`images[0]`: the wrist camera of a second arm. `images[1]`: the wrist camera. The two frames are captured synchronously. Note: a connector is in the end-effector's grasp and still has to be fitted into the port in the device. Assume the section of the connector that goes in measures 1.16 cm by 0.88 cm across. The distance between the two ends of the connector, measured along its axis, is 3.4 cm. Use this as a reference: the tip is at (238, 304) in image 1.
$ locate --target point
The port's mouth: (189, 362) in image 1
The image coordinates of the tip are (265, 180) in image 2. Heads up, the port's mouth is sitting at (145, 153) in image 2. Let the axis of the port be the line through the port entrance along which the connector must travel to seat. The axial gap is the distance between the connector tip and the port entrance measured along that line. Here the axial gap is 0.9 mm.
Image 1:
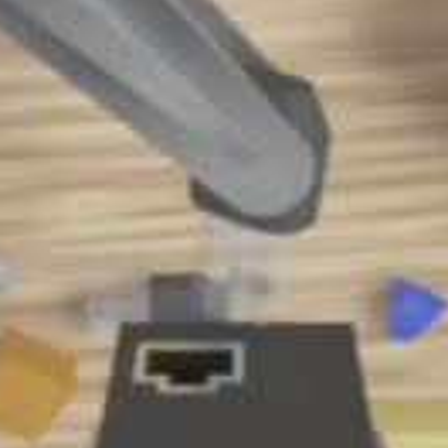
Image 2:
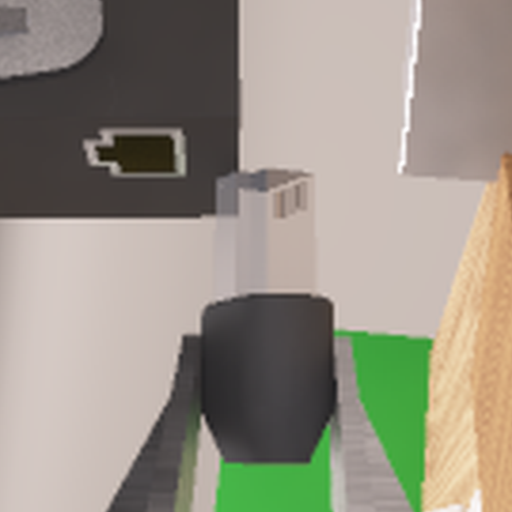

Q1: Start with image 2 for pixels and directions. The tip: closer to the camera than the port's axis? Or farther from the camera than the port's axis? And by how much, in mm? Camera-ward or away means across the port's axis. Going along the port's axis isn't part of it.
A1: Farther, 6 mm
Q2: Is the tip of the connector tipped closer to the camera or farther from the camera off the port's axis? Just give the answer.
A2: Closer
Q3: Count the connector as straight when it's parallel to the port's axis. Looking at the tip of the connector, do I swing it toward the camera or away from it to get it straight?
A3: Away
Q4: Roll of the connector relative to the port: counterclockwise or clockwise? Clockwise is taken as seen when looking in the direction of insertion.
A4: Clockwise
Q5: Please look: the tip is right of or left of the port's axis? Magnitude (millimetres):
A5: Right, 14 mm
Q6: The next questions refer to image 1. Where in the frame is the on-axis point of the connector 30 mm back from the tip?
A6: (266, 104)
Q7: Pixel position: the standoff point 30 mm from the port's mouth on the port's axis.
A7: (183, 147)
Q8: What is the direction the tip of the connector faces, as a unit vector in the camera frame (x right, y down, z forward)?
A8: [-0.12, 0.86, 0.49]
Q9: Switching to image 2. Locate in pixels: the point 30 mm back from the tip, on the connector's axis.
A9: (266, 432)
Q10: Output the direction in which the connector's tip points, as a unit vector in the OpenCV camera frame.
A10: [0.00, -0.97, 0.23]
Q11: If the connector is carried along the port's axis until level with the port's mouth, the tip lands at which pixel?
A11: (265, 173)
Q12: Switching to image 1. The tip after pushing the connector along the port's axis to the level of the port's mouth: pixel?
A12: (238, 309)
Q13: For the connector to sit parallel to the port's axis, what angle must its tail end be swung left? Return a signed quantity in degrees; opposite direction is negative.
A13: 7
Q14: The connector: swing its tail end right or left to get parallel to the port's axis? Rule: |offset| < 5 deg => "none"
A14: Left
